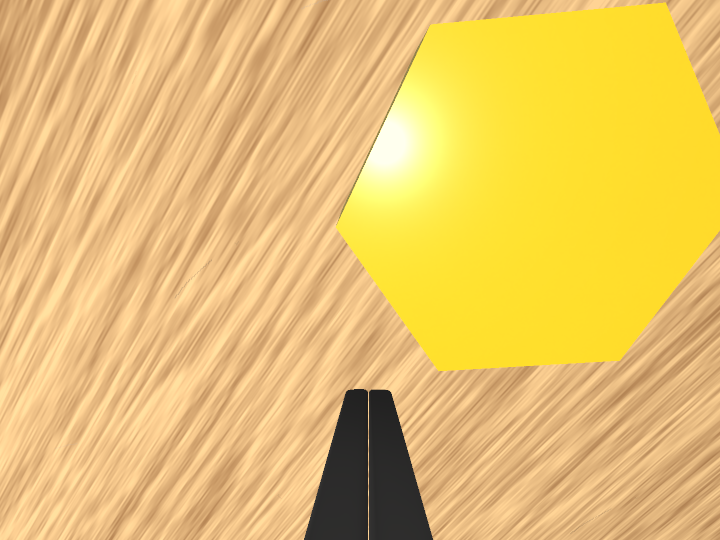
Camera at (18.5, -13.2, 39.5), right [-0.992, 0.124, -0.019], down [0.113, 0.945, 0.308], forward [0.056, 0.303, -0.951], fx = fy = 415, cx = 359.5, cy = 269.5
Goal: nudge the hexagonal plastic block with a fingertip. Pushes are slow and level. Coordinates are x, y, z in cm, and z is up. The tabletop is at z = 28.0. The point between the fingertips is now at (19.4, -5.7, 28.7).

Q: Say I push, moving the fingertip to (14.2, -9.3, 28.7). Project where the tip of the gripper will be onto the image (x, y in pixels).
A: (542, 266)

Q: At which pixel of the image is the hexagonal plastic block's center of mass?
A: (517, 203)

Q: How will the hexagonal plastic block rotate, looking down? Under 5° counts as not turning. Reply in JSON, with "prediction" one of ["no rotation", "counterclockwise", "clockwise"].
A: {"prediction": "counterclockwise"}
